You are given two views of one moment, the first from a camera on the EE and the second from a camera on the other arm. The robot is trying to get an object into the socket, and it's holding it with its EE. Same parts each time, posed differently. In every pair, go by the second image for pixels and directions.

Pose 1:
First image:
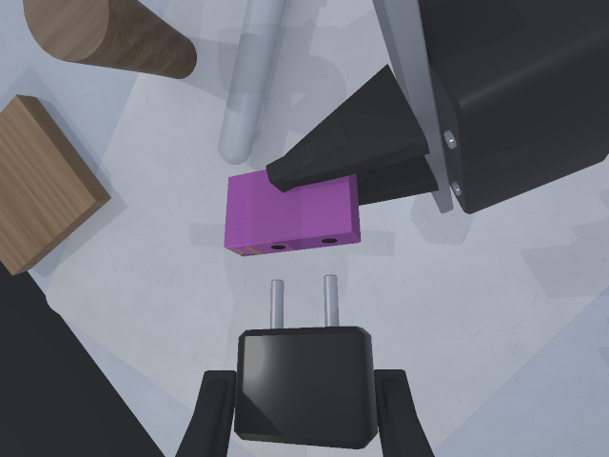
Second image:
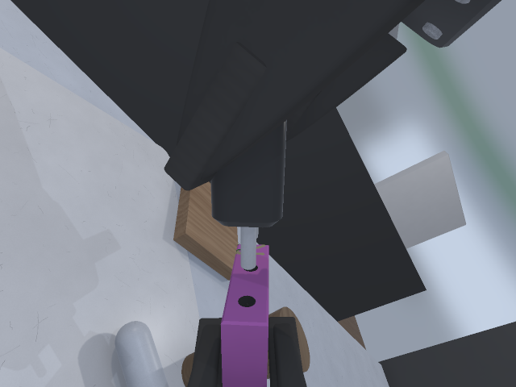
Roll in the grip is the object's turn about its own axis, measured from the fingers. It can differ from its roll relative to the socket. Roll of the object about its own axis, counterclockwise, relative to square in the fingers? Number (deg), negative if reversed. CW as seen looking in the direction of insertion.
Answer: 20
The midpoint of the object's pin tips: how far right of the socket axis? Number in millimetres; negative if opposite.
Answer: 0.4
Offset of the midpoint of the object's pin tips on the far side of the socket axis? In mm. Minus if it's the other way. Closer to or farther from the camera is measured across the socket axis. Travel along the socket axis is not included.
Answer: 0.0

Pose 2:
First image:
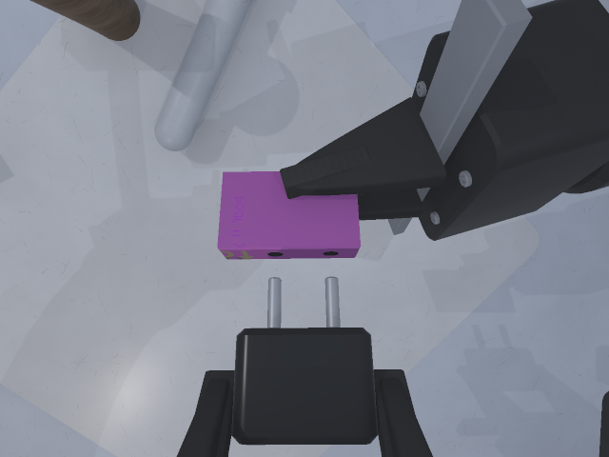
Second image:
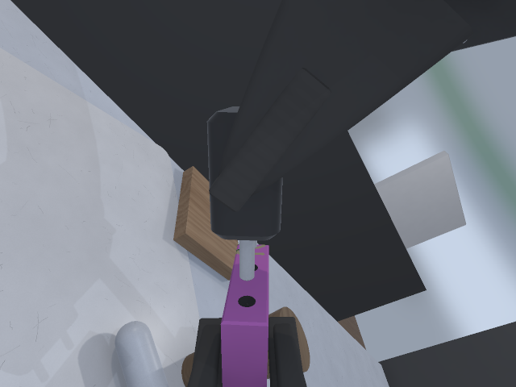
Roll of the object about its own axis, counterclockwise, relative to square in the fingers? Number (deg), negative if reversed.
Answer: 0
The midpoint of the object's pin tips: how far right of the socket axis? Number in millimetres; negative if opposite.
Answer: 0.0
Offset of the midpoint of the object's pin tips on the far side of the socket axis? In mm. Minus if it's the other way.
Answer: 0.0

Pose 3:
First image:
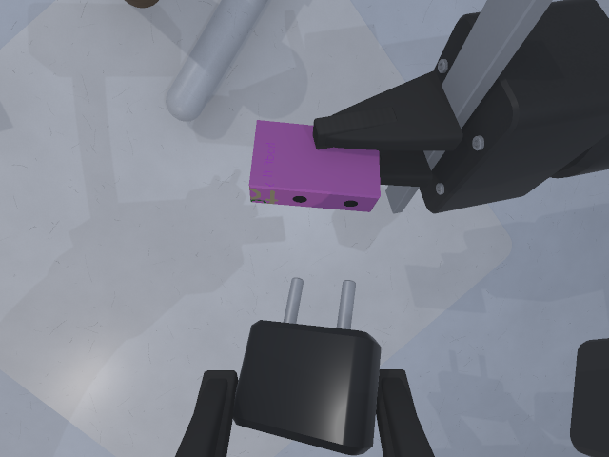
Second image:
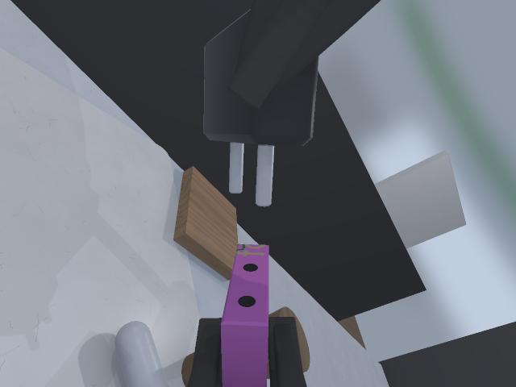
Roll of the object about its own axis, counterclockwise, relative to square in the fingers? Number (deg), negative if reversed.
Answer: 23
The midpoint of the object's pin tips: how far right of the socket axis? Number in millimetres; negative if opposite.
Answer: -0.4
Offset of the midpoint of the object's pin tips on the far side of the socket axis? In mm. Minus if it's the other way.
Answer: 0.0

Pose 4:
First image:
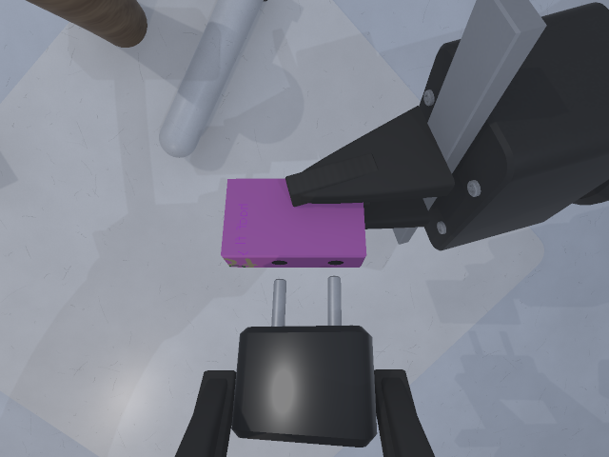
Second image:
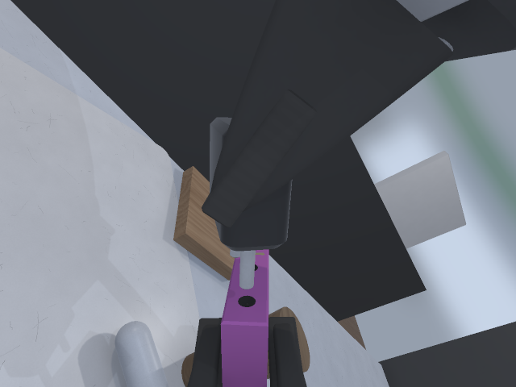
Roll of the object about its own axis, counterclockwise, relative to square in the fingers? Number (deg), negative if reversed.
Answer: 15
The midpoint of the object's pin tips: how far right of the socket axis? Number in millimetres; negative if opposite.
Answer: -2.7
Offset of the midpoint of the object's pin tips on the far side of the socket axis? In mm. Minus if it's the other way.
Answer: 0.5

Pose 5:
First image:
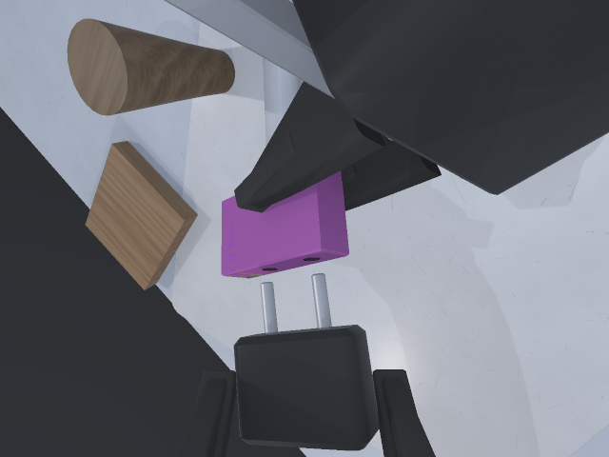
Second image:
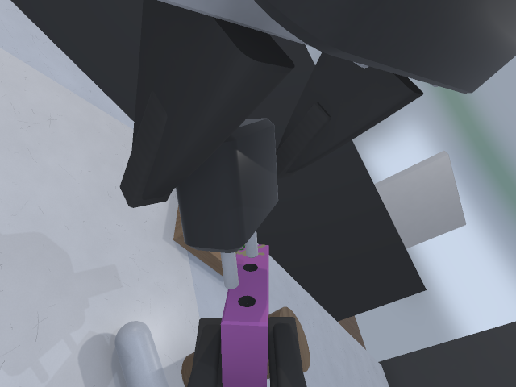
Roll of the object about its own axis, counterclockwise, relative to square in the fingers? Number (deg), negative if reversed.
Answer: 25
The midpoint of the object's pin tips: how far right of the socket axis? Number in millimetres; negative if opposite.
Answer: -2.0
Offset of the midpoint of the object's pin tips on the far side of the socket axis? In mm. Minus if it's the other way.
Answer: 1.7

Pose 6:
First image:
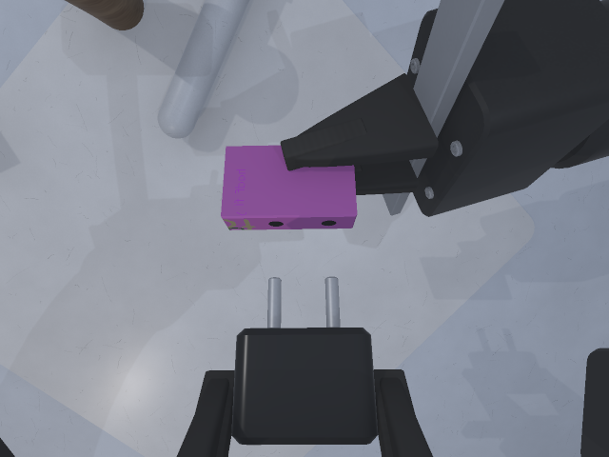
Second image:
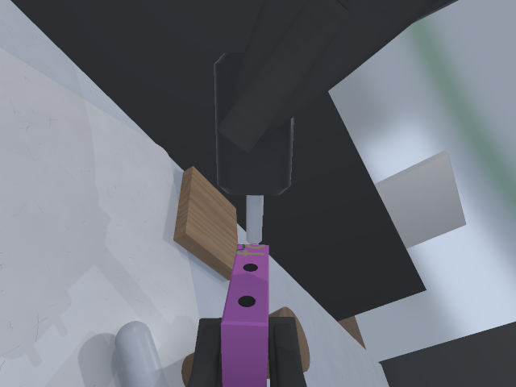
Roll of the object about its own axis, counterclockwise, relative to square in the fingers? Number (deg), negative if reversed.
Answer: 0
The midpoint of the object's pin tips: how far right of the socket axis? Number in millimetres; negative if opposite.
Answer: 2.0
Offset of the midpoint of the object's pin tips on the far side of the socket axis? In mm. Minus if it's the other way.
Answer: -0.2
